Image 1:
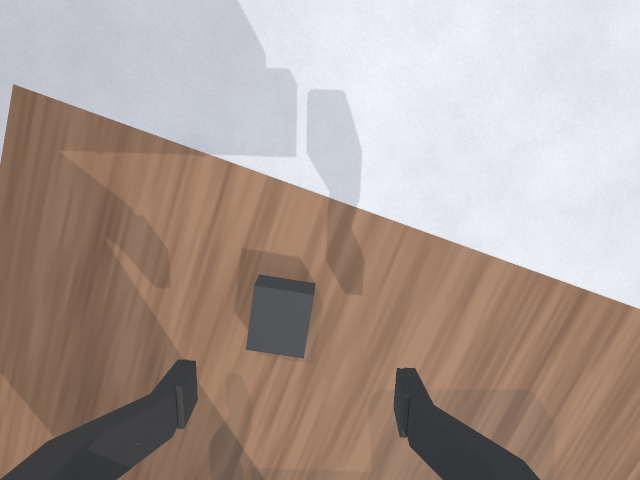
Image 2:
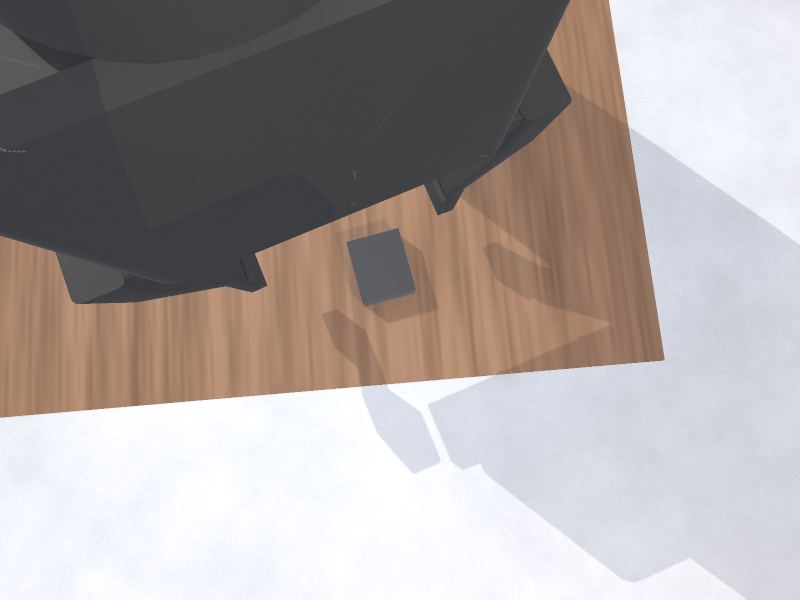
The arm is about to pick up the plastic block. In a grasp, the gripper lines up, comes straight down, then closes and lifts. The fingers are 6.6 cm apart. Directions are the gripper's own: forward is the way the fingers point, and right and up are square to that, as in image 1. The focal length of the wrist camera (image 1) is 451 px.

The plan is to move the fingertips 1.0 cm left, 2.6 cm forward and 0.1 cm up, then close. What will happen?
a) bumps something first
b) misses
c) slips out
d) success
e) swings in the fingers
d

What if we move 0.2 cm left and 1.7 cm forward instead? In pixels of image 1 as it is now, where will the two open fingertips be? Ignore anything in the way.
[203, 354] and [381, 360]

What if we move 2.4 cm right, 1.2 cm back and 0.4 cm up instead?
[261, 393] and [479, 402]

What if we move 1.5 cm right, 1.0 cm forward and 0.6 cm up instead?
[246, 350] and [434, 357]
